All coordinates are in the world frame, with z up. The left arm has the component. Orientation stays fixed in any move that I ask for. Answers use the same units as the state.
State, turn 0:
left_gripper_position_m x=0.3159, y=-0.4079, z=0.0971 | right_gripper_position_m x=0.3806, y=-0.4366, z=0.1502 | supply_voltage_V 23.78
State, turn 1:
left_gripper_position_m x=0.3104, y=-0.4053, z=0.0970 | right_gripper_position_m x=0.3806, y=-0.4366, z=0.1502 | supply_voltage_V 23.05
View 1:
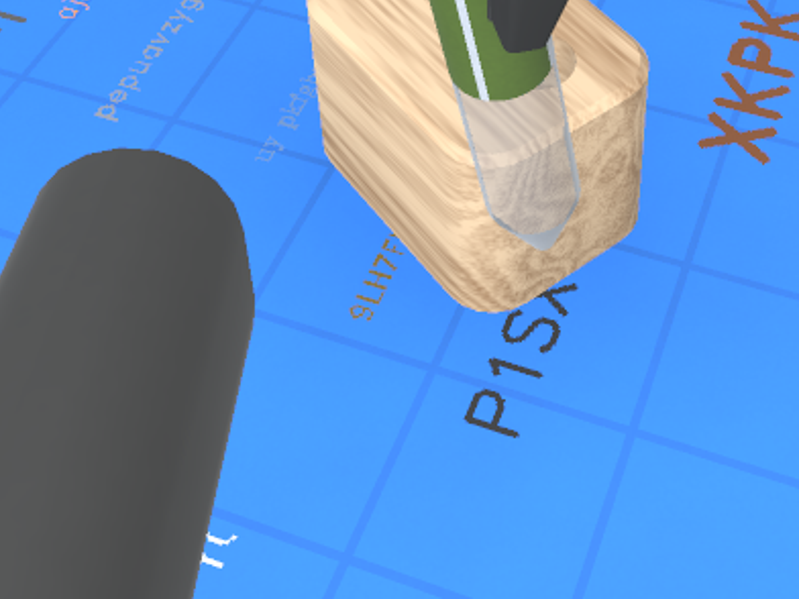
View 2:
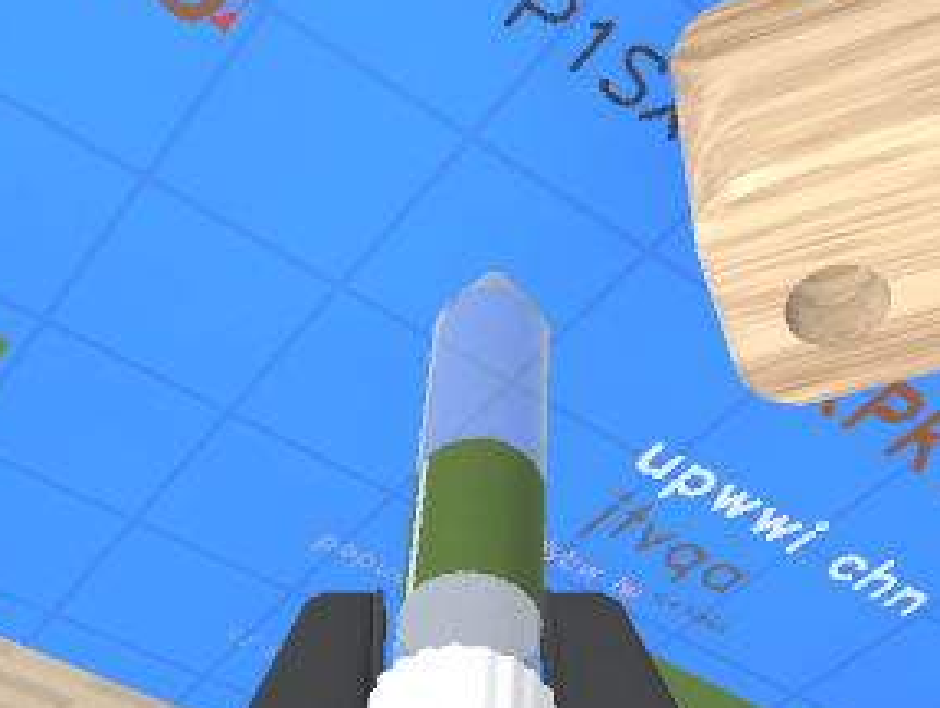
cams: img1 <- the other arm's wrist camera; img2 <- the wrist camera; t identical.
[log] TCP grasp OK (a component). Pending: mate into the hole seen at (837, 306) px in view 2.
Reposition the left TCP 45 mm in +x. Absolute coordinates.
x=0.3554, y=-0.4053, z=0.0970

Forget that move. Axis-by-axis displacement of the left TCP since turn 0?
x=-0.0055, y=0.0026, z=-0.0001

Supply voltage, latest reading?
23.05 V
